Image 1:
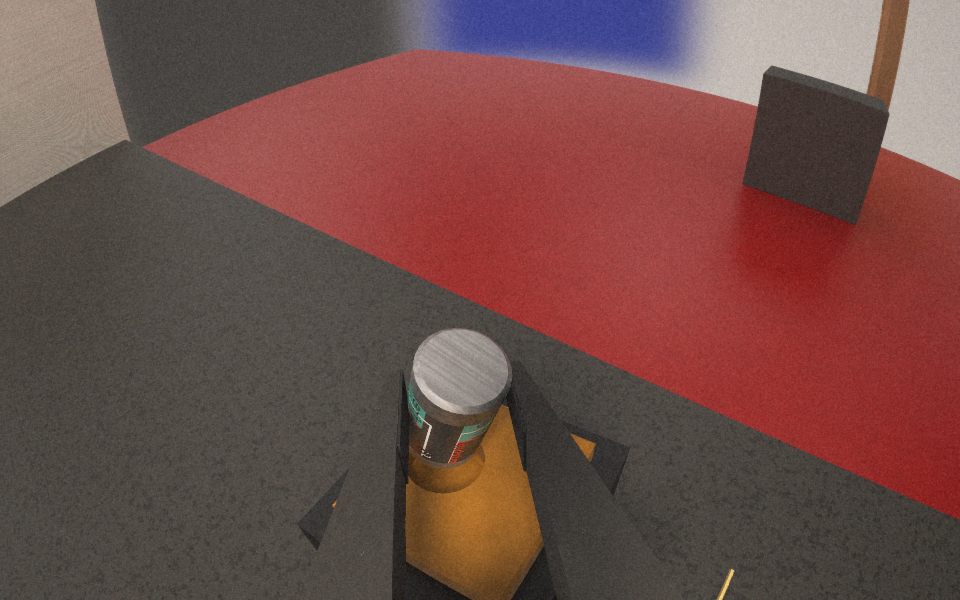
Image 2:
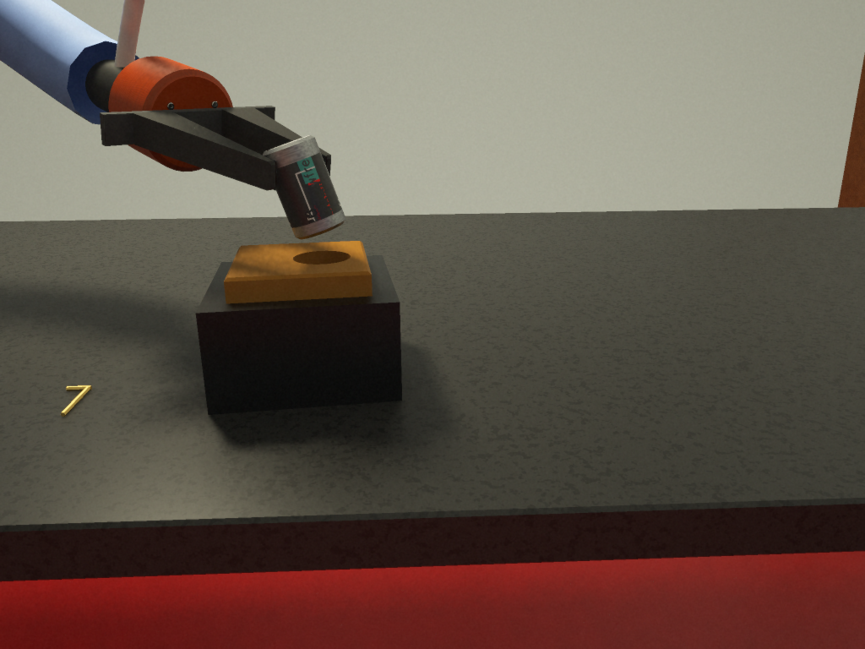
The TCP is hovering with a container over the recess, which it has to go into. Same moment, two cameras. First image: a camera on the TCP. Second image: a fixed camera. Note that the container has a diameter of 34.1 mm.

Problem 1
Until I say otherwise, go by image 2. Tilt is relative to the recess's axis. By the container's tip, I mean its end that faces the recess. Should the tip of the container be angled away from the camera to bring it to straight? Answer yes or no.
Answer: yes
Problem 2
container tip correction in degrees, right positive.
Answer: -18
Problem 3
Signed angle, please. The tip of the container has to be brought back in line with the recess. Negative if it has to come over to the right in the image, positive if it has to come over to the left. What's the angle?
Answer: 18°
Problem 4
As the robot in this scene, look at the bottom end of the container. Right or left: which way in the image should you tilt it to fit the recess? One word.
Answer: left
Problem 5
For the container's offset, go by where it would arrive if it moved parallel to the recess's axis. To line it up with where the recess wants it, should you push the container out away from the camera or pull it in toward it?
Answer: Push out
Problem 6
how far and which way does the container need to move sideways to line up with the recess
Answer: 1 mm left
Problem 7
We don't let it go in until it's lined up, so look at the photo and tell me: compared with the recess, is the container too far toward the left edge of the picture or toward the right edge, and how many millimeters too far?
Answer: Toward the right edge, 1 mm
